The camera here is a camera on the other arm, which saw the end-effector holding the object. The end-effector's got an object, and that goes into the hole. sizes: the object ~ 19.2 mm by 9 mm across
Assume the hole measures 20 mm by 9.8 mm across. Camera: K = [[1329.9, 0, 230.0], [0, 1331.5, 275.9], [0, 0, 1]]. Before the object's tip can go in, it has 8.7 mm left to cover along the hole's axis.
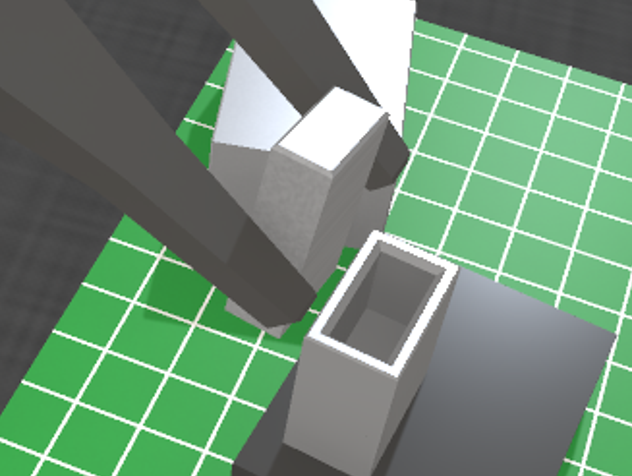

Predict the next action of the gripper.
Swing the object's tail end 6 degrees left and 10 degrees closer to the camera, pivoting on its lower end. Twist it 2 degrees counterclockwise, as seen from its tail end. Move the object 16 mm right and 10 mm farther from the camera. Then guide it straight in.
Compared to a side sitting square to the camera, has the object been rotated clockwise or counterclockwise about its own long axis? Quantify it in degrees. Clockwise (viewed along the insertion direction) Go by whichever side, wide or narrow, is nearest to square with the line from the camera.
clockwise, 15 degrees
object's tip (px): (280, 292)
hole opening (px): (385, 300)
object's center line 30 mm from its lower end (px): (333, 129)
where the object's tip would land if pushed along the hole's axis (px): (274, 327)
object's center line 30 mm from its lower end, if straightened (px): (305, 148)
